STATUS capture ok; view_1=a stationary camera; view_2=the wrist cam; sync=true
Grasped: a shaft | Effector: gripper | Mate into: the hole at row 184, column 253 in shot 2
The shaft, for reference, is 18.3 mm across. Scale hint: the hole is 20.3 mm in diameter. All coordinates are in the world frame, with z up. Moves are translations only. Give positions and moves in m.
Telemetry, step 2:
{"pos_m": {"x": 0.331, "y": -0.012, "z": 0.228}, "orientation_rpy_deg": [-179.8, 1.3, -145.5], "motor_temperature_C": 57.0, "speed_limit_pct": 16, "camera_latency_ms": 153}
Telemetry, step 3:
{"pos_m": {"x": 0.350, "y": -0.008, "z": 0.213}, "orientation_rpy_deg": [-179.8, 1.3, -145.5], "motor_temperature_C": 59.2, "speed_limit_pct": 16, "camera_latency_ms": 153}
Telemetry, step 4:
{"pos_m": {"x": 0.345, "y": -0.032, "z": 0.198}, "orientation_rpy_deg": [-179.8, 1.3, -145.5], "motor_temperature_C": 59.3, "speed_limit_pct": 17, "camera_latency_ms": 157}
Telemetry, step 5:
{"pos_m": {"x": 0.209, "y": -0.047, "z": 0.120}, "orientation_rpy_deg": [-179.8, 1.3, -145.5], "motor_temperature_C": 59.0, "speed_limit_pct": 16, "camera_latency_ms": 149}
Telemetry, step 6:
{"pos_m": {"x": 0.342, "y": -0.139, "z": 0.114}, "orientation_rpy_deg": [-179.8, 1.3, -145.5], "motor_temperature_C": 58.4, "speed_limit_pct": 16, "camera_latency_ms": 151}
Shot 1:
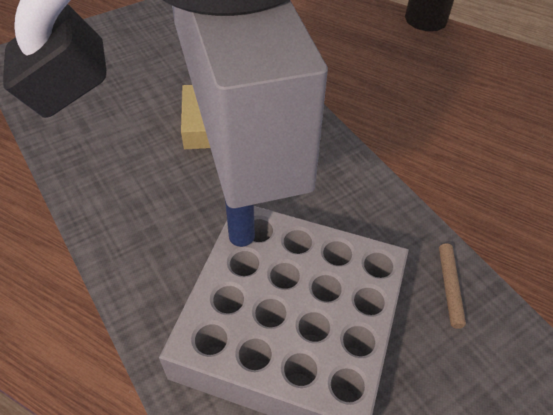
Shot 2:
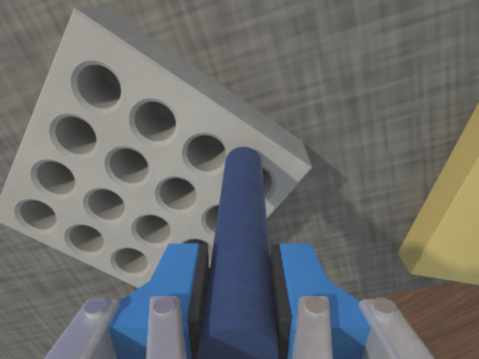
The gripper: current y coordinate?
-0.139
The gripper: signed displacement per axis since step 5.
{"x": 0.133, "y": -0.092, "z": -0.006}
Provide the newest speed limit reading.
16%
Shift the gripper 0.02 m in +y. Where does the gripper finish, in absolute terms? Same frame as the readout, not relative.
{"x": 0.342, "y": -0.119, "z": 0.114}
